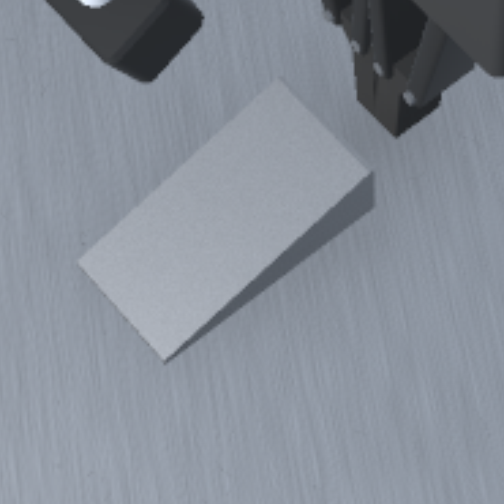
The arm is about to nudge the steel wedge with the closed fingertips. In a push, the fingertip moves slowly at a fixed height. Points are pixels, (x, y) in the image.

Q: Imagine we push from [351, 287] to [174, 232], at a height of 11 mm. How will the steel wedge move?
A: It slides, and turns clockwise by about 35° (seen from above).
